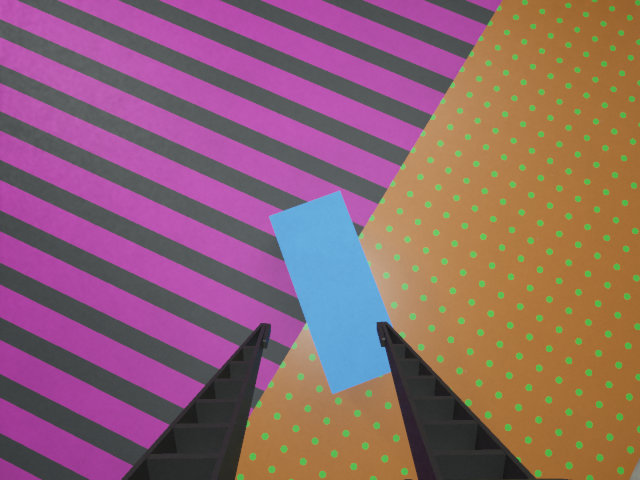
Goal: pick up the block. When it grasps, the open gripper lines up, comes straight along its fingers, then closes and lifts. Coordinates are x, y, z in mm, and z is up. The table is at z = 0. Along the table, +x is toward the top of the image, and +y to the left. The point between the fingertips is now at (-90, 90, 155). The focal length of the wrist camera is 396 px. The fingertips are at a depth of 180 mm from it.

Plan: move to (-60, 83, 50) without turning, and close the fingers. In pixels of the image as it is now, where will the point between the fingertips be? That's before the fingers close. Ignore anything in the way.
(333, 274)

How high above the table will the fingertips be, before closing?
50 mm

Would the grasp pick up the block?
No.
